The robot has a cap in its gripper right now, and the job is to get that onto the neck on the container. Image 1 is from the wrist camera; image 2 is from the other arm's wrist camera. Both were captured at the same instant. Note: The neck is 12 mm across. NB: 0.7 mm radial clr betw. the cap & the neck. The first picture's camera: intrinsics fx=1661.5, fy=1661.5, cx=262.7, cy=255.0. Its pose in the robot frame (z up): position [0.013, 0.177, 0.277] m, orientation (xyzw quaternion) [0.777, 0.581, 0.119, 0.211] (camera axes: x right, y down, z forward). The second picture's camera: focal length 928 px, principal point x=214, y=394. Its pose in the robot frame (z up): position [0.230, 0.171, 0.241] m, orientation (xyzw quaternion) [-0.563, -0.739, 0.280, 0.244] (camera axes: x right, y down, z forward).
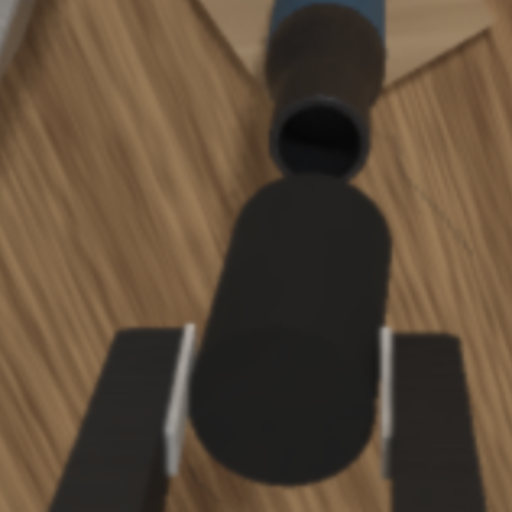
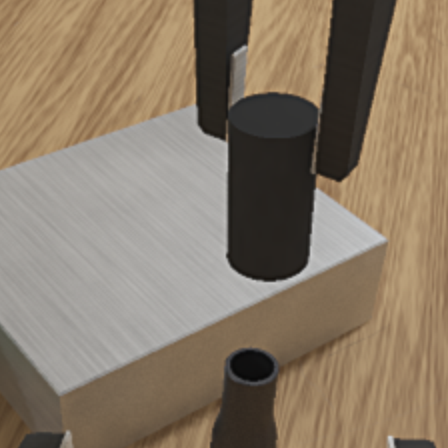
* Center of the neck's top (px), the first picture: x=319, y=144
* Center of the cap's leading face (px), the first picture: x=312, y=244
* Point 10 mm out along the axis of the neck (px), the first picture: x=316, y=181
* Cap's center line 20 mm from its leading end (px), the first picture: x=292, y=346
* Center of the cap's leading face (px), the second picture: x=267, y=257
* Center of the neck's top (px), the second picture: x=252, y=365
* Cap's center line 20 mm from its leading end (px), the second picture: x=272, y=167
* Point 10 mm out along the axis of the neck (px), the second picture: x=255, y=331
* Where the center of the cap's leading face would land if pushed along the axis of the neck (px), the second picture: x=256, y=361
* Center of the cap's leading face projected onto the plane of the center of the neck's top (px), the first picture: x=320, y=131
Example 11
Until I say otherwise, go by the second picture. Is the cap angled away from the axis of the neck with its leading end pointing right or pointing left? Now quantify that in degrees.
3 degrees right
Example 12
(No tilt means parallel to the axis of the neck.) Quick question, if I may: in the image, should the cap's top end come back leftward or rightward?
It should come back 3° rightward.
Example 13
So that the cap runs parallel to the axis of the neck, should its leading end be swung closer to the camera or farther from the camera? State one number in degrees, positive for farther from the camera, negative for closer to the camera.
+1
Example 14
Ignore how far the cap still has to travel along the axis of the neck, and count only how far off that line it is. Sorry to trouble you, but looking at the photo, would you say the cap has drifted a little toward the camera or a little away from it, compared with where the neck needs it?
away
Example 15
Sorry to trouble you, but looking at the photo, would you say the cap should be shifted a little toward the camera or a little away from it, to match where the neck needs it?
toward
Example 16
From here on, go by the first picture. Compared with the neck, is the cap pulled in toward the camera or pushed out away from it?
Pulled in
